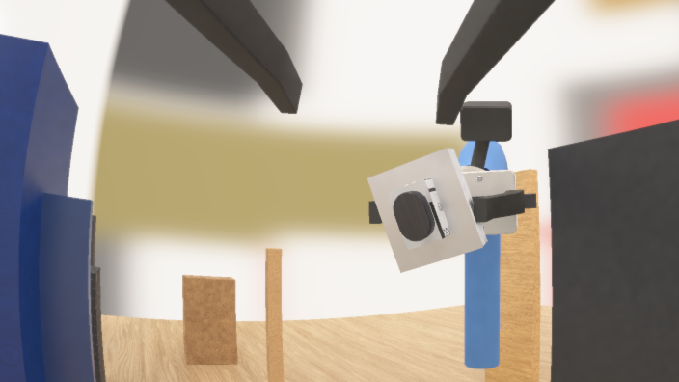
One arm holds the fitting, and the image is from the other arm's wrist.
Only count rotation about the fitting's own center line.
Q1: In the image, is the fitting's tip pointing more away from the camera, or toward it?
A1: Toward

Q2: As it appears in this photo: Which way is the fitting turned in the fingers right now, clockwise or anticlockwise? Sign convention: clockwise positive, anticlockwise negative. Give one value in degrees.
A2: -18

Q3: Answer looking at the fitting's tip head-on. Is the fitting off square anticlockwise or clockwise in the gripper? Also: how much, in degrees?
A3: Anticlockwise, 18°

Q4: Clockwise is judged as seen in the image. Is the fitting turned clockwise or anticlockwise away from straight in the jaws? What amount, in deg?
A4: Anticlockwise, 18°

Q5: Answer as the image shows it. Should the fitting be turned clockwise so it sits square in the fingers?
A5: Yes
